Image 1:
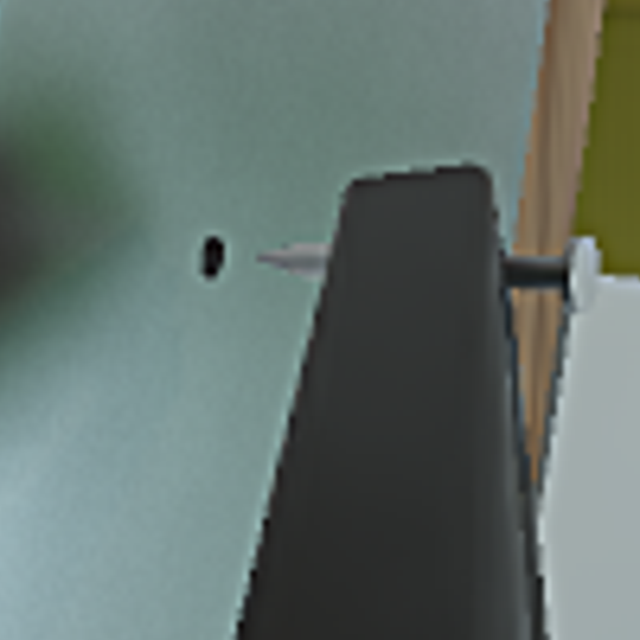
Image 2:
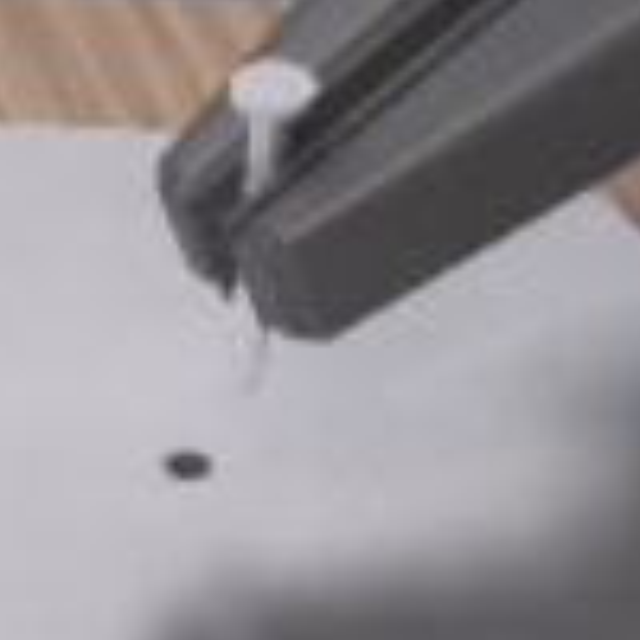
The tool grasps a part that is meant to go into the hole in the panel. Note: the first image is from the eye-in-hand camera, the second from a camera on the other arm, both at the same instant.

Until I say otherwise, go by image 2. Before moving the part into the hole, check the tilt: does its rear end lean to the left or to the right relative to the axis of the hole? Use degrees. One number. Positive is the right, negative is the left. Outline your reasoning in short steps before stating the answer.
Tip at [243, 403]
20 mm back along its center line: [263, 189]
If it were straight, that would be at [259, 179]
The difference has a component of 4.3 px to the right
At about 13.84 px/mm, that's 4.3 / 13.84 = 0.3 mm
Its rear end leans asin(0.3 / 20) = 1° that way, so its tip points to the left
Answer: 1
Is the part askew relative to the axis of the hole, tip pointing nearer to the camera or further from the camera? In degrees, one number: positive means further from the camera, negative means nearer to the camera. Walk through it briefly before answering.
If it were straight, the part would be seen about 56° from end-on
It's seen about 52° from end-on
Its rear end leans 56 - 52 = 4° nearer to the camera, so its tip points further from the camera
Answer: 4
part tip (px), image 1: [257, 257]
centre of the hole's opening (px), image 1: [212, 257]
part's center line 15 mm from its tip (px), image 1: [420, 266]
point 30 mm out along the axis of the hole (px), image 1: [533, 301]
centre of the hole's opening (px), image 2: [188, 465]
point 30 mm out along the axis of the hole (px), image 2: [210, 133]
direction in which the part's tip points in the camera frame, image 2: [0.05, 0.80, 0.60]
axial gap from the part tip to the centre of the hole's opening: 6.5 mm
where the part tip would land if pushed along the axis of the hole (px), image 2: [237, 472]
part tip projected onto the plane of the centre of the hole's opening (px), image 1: [191, 247]
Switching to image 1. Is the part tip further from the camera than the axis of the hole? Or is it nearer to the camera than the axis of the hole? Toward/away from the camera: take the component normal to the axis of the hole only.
nearer
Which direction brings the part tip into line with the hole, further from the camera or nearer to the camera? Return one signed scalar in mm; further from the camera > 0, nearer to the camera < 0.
3.8
